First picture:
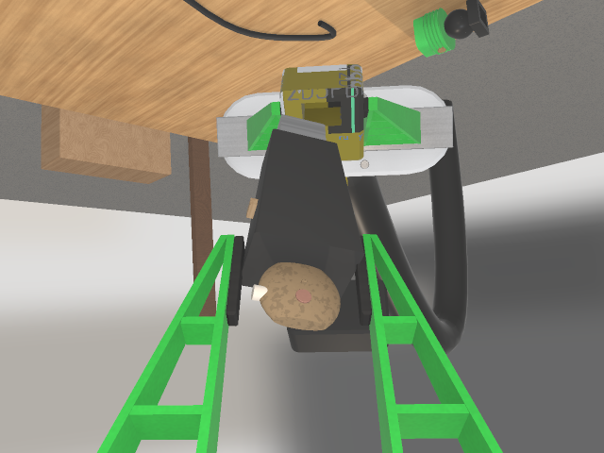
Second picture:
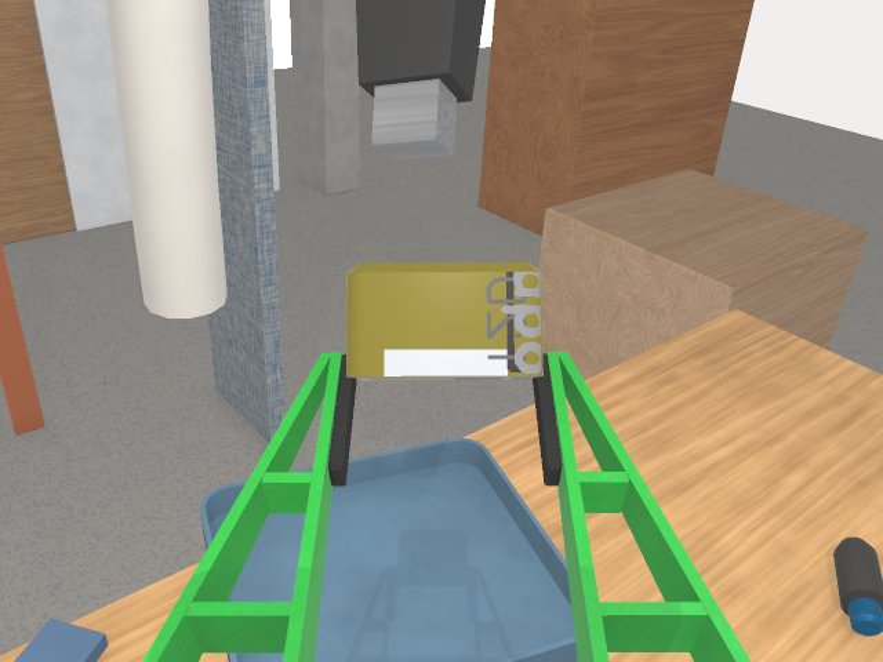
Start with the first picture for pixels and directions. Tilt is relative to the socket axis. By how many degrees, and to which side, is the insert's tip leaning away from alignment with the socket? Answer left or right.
3 degrees, left
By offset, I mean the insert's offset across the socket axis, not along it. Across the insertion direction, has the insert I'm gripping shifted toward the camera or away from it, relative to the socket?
It has shifted toward the camera.
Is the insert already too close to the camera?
Yes
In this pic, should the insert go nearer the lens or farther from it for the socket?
Farther
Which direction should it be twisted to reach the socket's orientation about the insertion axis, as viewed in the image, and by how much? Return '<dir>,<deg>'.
counterclockwise,21
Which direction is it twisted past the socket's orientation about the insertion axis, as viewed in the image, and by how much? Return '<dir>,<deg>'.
clockwise,21
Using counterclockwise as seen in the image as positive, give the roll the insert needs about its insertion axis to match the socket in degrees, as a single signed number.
21
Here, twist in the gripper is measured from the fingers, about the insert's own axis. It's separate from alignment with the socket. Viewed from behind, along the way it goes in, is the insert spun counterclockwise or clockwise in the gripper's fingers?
clockwise
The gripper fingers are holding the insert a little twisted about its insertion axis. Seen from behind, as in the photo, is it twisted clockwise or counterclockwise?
Clockwise
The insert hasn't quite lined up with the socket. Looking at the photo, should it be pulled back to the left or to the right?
It should be pulled back to the right.
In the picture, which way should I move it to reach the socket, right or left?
right
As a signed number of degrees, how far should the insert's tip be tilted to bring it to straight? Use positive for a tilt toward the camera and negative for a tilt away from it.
+2°
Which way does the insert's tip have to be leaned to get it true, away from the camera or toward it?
Toward
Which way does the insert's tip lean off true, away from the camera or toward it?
Away
